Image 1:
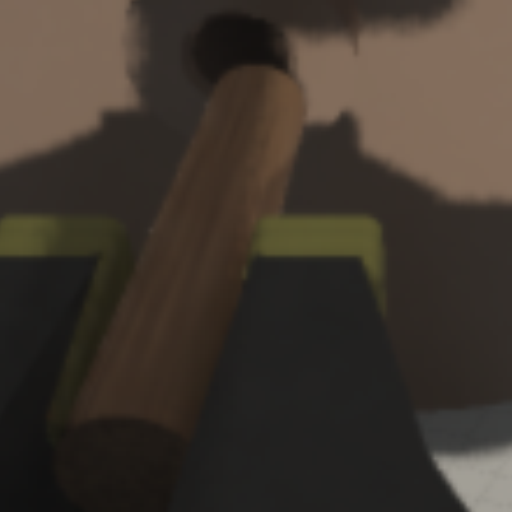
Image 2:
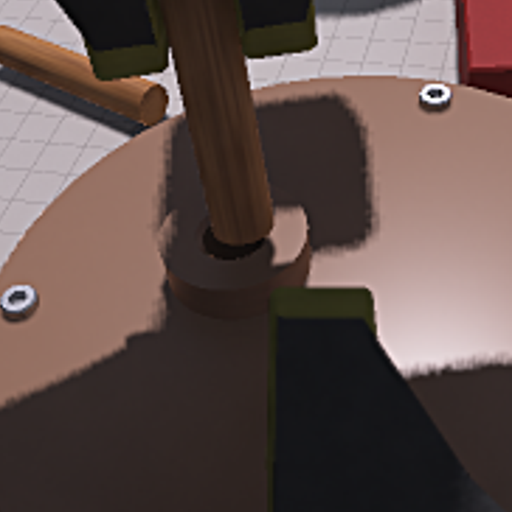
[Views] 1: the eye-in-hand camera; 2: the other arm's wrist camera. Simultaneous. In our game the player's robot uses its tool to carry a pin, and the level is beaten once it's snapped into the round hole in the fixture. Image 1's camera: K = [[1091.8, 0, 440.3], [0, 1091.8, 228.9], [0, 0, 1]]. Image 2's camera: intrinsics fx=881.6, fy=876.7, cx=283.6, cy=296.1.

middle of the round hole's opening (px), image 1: (239,62)
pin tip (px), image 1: (259,107)
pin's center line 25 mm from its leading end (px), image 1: (210,246)
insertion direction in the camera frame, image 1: [0.00, -0.69, 0.72]
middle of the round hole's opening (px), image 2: (232,232)
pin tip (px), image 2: (243,226)
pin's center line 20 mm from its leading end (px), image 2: (219,106)
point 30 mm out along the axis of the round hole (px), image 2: (197,74)
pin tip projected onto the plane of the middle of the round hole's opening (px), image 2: (247,243)
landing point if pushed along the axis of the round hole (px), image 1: (263,84)

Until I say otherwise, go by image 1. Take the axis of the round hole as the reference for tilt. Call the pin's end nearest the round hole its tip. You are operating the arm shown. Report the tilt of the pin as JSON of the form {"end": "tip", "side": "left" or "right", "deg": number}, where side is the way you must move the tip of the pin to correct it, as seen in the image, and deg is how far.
{"end": "tip", "side": "left", "deg": 4}

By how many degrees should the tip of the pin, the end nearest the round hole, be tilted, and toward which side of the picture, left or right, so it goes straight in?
4° to the left

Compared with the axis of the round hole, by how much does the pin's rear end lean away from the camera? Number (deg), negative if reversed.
-10

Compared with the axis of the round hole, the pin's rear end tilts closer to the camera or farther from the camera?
closer

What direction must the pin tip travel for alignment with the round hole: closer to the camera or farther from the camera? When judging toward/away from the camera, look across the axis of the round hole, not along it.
closer
